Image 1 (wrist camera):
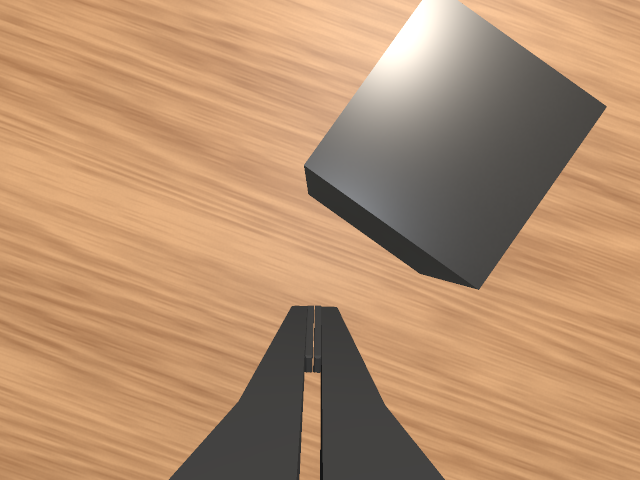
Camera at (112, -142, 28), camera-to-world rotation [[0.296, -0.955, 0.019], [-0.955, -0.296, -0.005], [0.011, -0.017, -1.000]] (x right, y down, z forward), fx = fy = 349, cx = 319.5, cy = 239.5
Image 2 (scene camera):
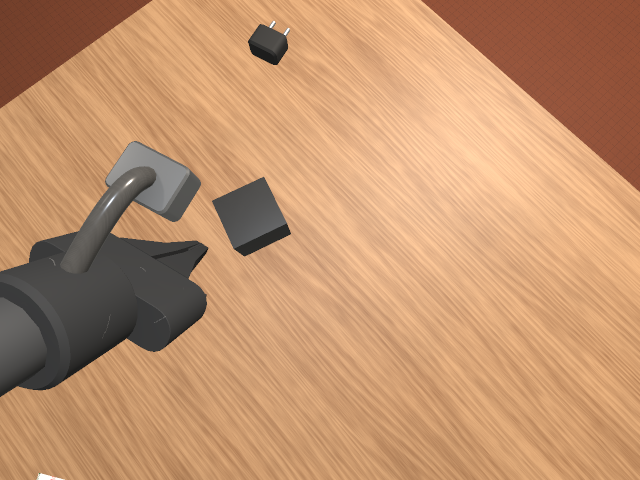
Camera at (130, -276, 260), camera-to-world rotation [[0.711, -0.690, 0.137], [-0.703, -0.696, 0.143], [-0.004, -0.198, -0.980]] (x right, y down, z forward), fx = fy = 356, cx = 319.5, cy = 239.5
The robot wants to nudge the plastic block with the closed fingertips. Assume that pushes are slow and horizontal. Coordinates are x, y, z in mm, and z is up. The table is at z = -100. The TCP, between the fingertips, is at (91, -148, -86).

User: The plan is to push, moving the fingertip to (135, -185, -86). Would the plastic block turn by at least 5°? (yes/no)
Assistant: yes

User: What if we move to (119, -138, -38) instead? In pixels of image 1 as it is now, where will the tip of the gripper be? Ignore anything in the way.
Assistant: (307, 203)
